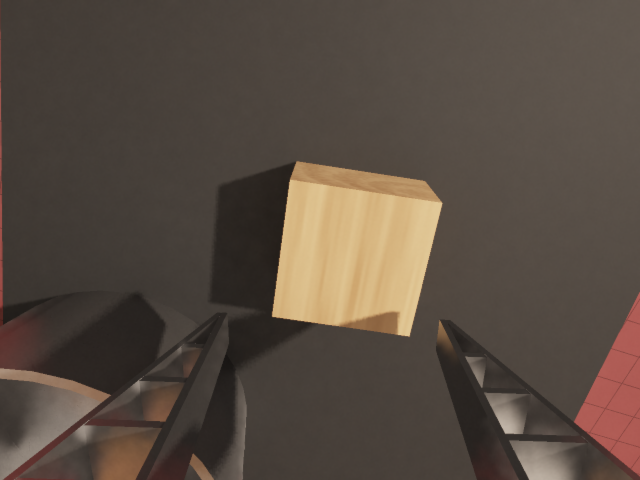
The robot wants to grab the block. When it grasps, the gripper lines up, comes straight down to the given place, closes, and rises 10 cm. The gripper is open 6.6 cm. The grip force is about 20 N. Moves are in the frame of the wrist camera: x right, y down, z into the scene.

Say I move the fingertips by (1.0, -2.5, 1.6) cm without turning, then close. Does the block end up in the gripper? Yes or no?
Yes

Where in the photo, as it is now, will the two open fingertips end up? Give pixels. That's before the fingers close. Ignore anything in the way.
(266, 247) and (455, 253)

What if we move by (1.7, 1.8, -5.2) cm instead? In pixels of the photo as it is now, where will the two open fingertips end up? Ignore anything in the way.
(262, 461) and (582, 472)

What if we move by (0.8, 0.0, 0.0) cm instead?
(253, 328) and (463, 335)

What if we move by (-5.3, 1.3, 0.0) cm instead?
(61, 368) and (269, 375)

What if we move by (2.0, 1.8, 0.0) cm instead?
(291, 385) and (501, 393)

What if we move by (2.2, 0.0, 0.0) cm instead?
(297, 328) and (507, 335)

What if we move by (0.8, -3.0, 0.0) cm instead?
(254, 232) and (463, 238)

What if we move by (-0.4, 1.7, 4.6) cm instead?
(240, 349) and (401, 354)
